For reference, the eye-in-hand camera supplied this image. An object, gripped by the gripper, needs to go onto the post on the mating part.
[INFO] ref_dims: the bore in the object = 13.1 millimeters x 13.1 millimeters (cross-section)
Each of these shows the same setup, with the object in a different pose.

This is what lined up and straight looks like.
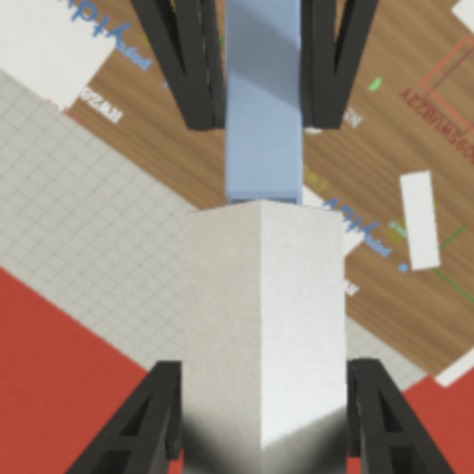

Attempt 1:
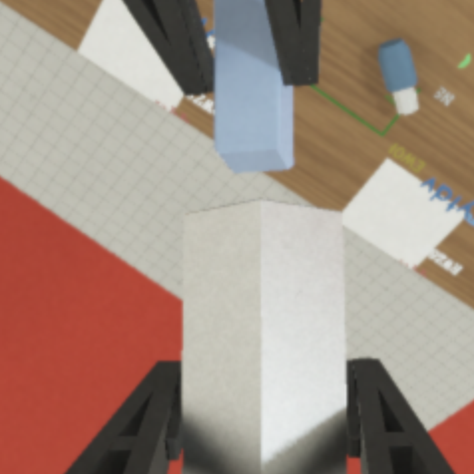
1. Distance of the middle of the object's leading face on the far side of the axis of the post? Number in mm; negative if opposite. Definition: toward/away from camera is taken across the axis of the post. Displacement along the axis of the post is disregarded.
-13

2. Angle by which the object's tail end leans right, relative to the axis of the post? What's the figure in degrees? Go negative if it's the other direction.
0

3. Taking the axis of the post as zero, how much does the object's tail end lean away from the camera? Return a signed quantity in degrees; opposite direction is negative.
0

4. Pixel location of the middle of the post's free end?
(254, 161)

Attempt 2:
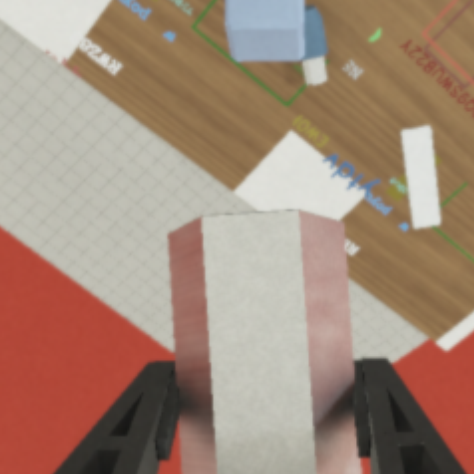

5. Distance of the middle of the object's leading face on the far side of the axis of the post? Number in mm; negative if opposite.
5

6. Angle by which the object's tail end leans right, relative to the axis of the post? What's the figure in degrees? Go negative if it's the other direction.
3

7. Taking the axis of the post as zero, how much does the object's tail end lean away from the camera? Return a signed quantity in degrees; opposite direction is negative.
6

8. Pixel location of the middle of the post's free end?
(266, 45)

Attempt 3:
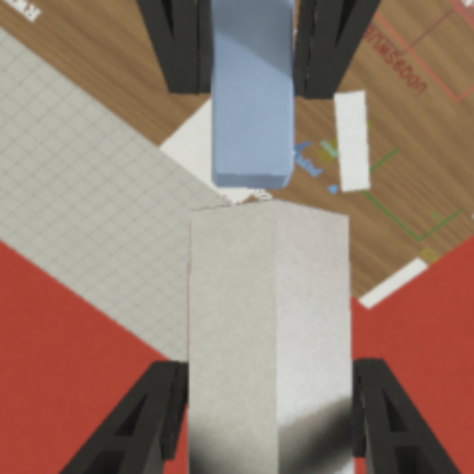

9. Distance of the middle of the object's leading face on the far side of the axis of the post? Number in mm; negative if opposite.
8

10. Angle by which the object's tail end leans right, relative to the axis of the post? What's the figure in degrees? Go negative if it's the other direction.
0

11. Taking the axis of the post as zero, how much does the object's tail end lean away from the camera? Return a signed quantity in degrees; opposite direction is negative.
-7

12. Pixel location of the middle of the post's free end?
(250, 181)

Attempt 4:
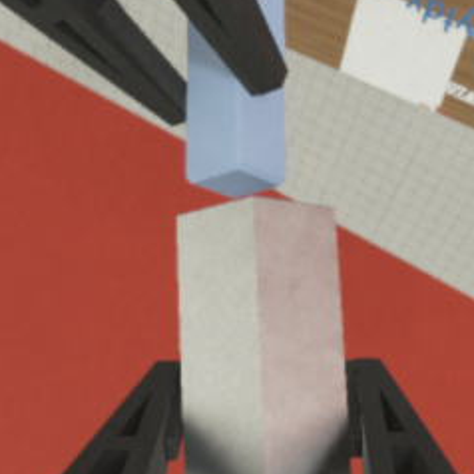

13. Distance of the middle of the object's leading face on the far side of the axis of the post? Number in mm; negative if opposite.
0

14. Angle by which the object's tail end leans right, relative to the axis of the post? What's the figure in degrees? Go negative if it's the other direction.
2

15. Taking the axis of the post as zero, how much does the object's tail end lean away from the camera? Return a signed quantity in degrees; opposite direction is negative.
-2

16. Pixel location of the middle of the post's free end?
(236, 184)

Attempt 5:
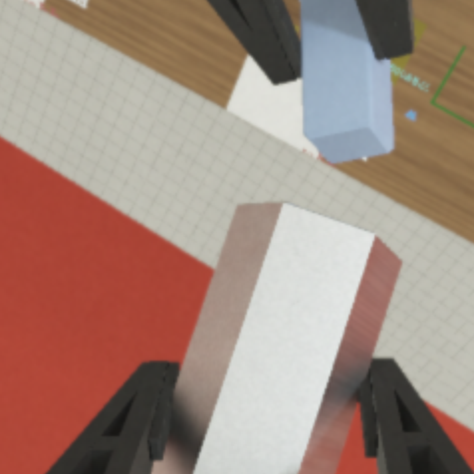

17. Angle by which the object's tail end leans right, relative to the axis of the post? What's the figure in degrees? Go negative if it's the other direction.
-19

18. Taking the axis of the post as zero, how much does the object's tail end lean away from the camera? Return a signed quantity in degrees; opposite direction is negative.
7

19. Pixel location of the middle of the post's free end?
(349, 146)

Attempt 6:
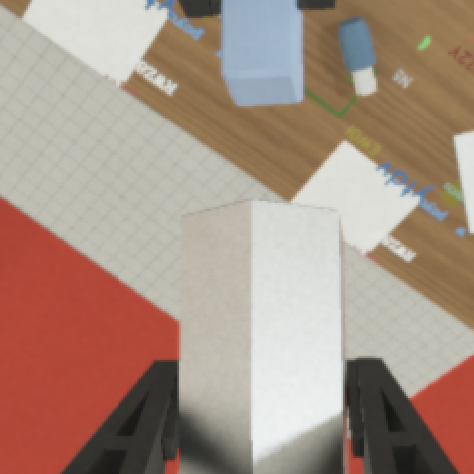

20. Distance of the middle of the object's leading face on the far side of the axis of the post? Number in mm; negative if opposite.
0

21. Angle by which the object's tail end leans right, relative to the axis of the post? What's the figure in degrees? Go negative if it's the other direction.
0

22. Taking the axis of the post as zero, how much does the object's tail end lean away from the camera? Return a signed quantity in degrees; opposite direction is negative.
0

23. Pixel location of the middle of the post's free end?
(263, 91)

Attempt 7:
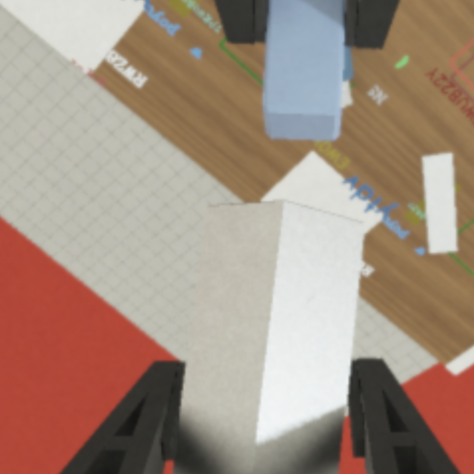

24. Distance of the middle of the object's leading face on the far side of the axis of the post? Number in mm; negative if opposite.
5

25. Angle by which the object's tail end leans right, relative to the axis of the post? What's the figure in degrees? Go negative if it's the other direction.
-4

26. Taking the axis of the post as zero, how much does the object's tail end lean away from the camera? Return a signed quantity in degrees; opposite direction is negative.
0

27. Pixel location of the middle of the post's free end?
(302, 127)
